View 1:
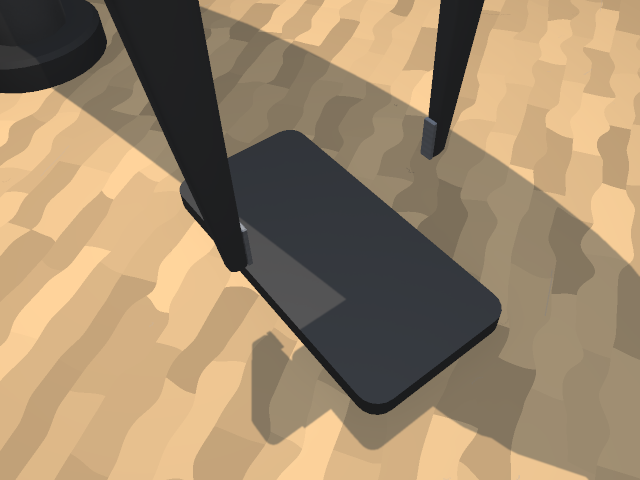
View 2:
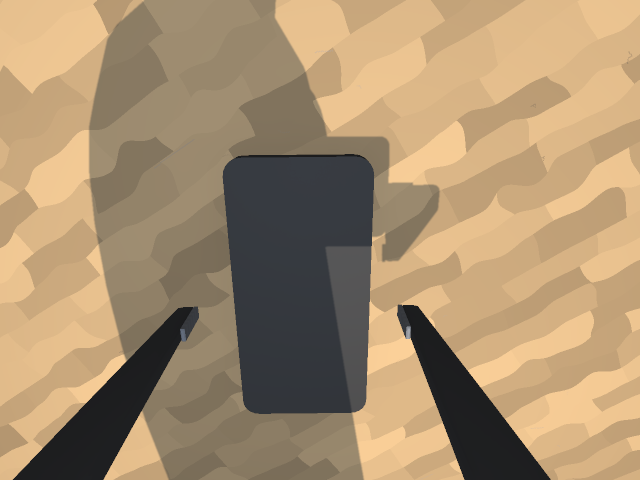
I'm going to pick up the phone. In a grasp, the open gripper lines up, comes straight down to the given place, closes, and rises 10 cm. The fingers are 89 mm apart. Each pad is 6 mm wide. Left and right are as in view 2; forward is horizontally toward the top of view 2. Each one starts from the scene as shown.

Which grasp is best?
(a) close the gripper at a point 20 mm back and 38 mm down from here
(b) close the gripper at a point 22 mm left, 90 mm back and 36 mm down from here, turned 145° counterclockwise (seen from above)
(a)

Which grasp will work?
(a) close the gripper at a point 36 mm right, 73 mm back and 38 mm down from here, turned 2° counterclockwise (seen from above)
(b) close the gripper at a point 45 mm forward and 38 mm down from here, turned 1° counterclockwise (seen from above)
(b)

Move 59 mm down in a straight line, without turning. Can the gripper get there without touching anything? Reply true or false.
false
